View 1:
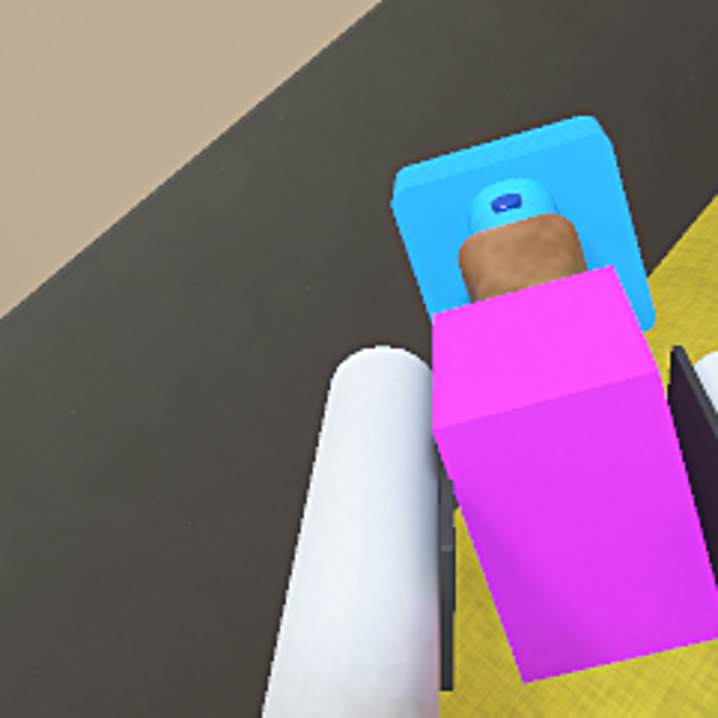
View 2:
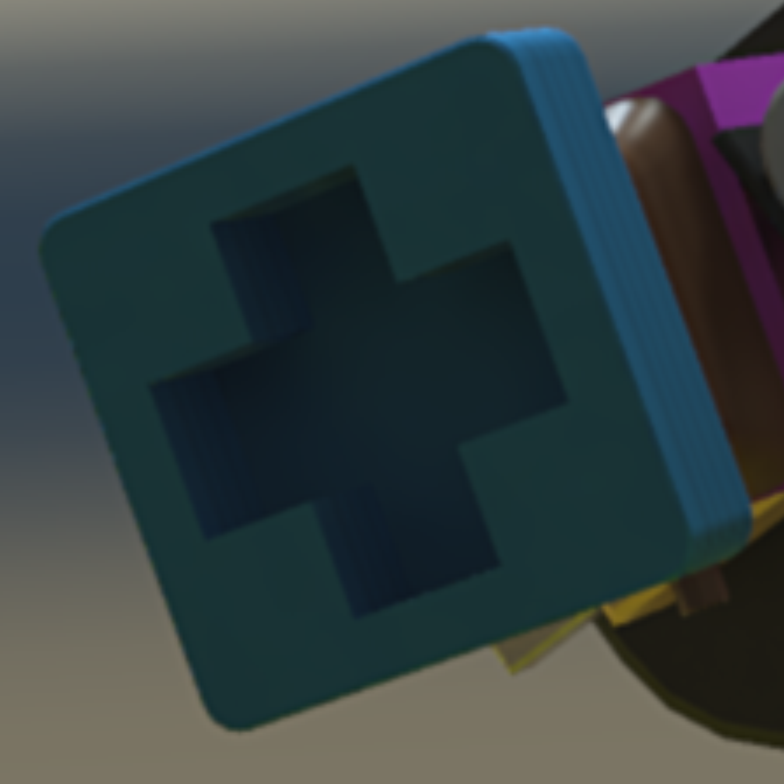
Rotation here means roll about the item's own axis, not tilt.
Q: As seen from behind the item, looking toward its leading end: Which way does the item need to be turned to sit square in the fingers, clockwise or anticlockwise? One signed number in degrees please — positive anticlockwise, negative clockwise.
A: -17.1
